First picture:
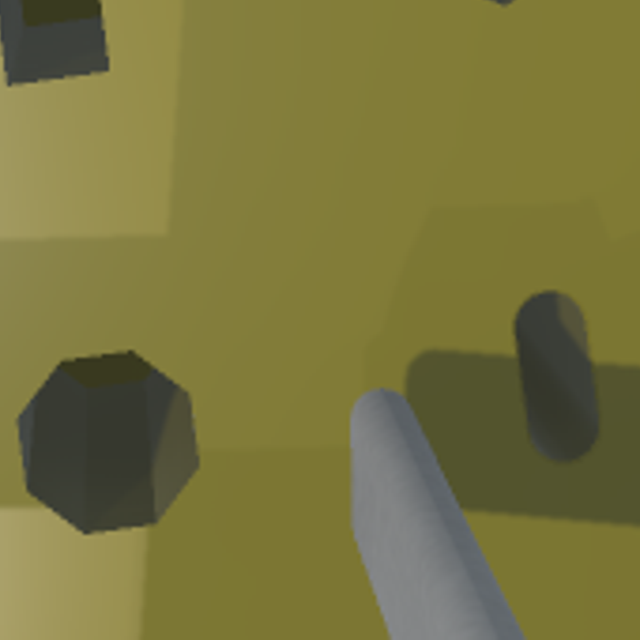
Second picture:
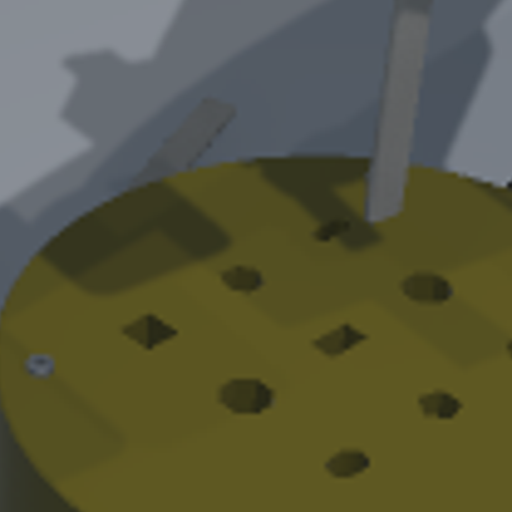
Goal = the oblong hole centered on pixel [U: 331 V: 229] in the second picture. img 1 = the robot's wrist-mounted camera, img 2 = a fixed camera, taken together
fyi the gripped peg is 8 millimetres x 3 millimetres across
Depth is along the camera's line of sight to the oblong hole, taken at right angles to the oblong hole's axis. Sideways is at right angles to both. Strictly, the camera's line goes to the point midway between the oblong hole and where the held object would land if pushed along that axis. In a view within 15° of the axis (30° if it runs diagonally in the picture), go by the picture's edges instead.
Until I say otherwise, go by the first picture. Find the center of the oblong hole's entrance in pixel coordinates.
[557, 377]
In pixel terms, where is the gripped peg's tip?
[381, 468]
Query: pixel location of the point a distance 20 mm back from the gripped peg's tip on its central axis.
[443, 616]
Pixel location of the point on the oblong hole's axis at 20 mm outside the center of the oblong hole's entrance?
[637, 479]
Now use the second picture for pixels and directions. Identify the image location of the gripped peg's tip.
[381, 216]
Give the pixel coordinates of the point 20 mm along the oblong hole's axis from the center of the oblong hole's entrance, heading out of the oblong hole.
[342, 137]
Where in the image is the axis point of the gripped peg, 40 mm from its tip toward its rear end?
[410, 19]
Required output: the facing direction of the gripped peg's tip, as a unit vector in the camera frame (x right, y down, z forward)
[-0.12, 0.81, 0.57]
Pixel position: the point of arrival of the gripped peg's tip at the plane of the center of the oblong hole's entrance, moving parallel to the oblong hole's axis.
[377, 252]
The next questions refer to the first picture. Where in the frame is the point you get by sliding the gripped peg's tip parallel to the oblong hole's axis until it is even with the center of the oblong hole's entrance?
[364, 428]
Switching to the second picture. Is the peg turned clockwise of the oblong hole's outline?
Yes.
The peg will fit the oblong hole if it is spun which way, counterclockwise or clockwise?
counterclockwise
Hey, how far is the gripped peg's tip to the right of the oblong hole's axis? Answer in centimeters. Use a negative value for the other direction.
+0.9
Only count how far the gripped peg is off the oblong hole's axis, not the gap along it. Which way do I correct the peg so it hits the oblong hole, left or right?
left
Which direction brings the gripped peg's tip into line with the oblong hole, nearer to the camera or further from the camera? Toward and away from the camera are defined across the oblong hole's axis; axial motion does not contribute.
Further
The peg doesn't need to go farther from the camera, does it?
Yes, it does.
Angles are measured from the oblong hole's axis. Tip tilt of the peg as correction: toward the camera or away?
As correction, the tip should be tilted 2.4° away from the camera.
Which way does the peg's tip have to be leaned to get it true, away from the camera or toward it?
Away
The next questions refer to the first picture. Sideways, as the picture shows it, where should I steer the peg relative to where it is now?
Further right
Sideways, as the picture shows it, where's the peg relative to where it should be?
Too far left
